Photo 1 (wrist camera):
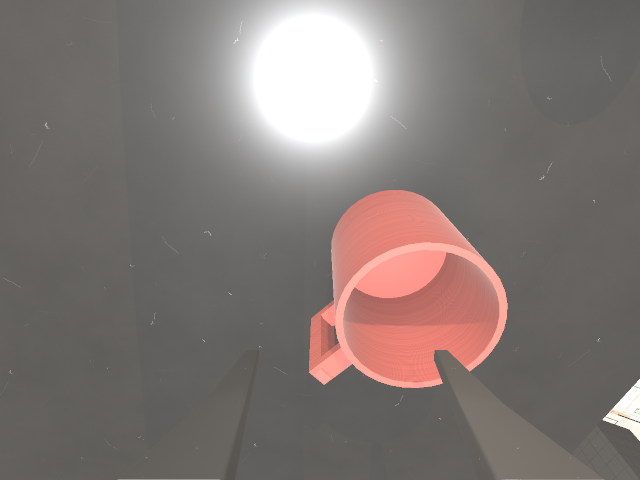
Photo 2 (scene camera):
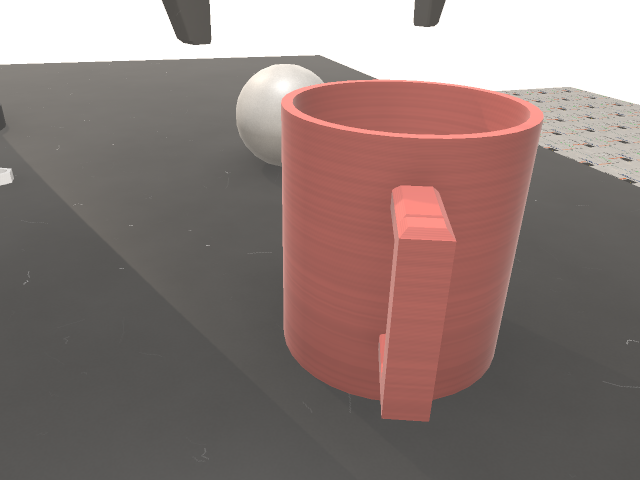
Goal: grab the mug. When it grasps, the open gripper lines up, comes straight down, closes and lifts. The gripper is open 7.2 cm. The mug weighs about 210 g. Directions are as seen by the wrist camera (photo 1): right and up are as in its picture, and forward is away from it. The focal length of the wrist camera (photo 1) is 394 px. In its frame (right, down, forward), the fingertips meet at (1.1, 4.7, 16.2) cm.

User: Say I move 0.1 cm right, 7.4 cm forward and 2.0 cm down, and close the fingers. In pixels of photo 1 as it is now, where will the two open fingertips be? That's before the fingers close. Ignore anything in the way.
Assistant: (279, 351) and (400, 351)

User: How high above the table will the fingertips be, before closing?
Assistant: 4.6 cm

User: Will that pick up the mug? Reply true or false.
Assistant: false

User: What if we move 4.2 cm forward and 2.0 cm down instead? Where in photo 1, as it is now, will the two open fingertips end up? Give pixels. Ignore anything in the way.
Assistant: (271, 370) and (410, 370)

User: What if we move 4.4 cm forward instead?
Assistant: (272, 329) and (409, 329)
